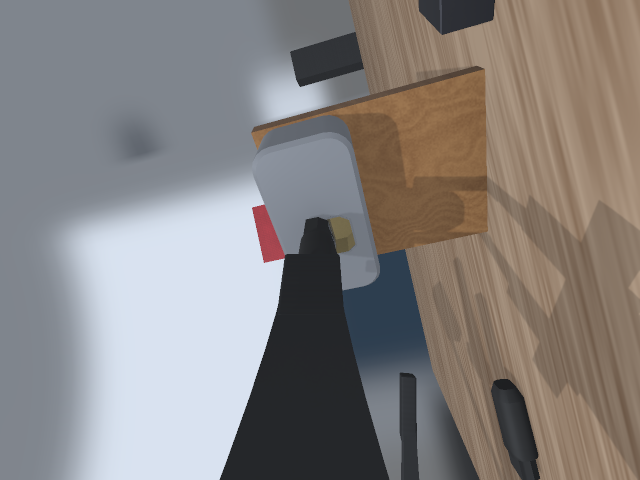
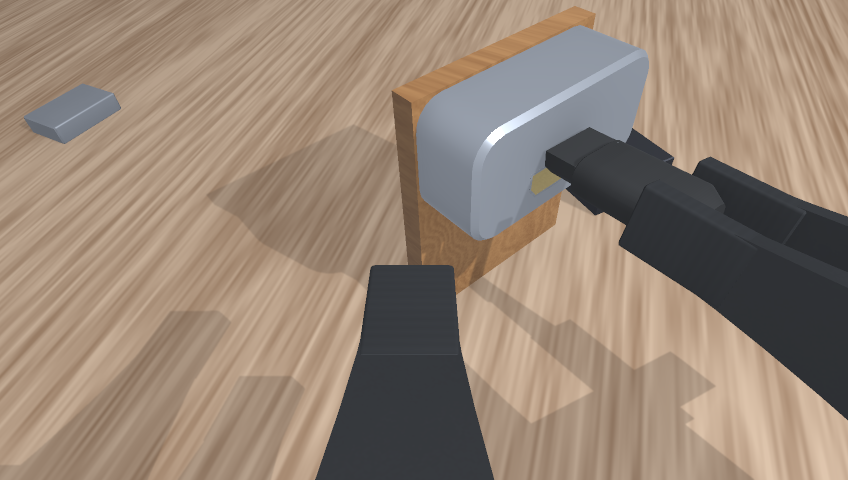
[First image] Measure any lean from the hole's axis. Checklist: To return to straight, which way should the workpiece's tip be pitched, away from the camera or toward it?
The tip should be pitched 4.4° away from the camera.

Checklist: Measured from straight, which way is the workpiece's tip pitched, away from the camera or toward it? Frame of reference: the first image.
The tip is pitched 4.4° toward the camera.

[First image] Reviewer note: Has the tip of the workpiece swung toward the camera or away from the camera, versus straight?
The tip has swung 4.4° toward the camera.

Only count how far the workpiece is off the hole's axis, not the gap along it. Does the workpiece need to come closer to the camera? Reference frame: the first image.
No.

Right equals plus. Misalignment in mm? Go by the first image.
-10 mm

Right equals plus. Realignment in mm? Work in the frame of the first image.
10 mm

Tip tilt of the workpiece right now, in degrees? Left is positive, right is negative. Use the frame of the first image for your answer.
-3.7°
